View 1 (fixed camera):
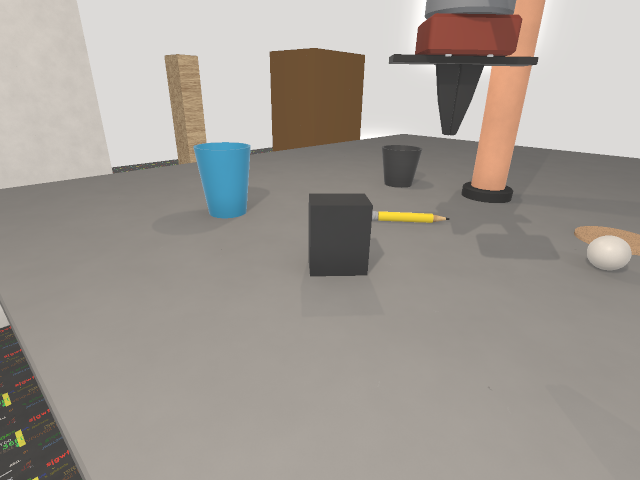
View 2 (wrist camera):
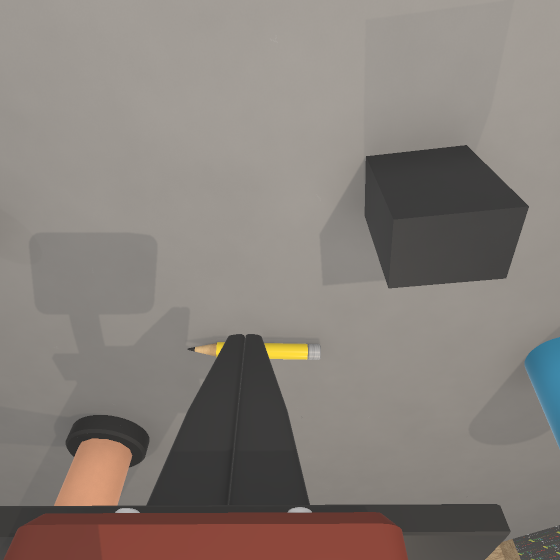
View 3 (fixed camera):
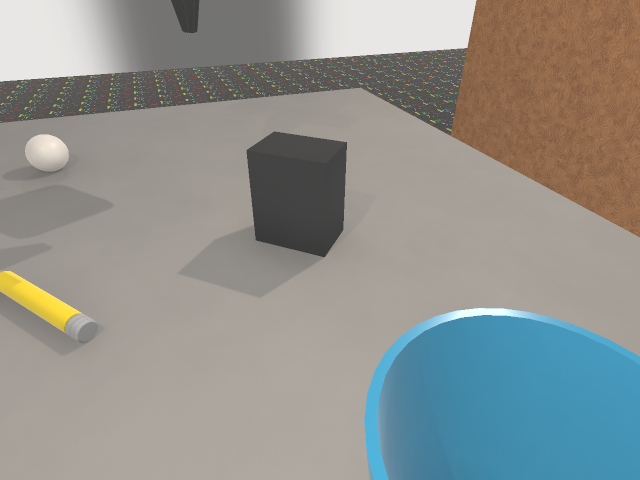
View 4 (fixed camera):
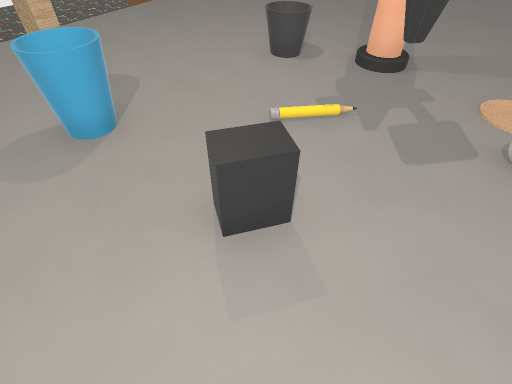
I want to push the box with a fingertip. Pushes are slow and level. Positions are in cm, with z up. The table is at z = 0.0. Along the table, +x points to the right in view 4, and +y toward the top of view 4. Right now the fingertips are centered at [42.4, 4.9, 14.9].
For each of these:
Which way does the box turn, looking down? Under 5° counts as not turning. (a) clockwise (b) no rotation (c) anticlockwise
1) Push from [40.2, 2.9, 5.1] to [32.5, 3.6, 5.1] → a
